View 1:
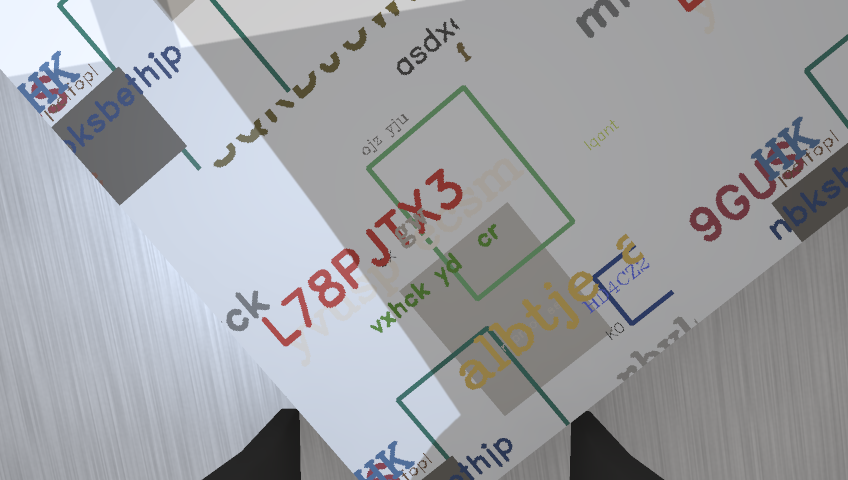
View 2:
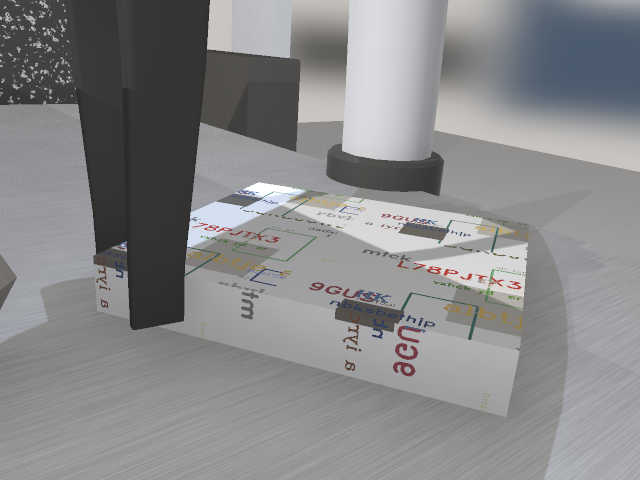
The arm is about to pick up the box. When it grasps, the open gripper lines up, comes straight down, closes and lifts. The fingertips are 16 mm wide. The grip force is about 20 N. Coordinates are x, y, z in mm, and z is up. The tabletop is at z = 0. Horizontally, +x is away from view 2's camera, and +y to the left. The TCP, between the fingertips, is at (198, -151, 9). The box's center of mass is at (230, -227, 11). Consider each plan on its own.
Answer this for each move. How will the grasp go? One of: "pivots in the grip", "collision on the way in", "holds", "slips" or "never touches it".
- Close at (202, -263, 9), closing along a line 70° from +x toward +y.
collision on the way in
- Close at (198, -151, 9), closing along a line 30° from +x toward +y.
slips
